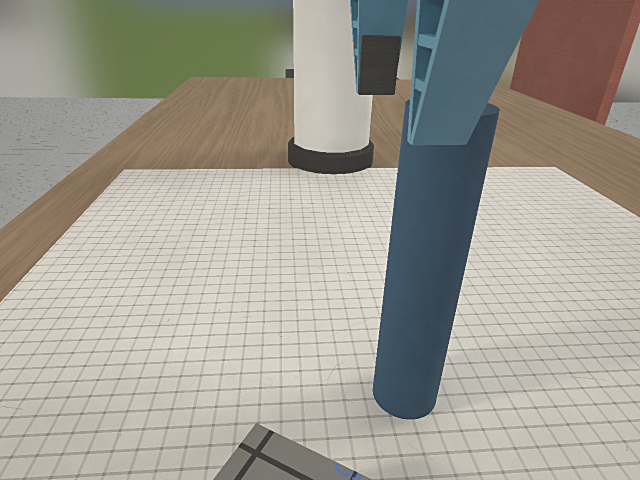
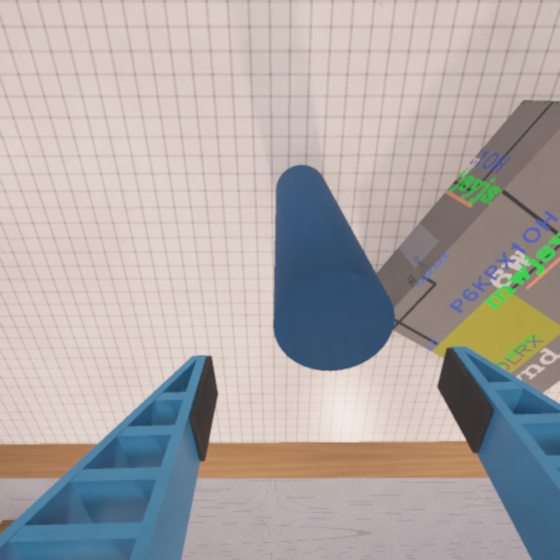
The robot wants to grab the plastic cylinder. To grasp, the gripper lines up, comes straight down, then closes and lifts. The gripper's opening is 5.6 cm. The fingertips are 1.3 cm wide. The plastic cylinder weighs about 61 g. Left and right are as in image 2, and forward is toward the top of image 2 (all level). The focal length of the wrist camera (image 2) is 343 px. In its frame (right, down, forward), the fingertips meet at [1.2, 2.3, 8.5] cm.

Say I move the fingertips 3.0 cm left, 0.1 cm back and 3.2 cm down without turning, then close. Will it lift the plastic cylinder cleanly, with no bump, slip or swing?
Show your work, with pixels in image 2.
Open fingertips: [141, 307] and [309, 301]
Their height above the table: 8.6 cm
Way in: a finger hits the plastic cylinder at [322, 368].
Answer: No

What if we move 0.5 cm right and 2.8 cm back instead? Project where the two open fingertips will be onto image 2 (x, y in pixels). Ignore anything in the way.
[240, 446] and [435, 441]
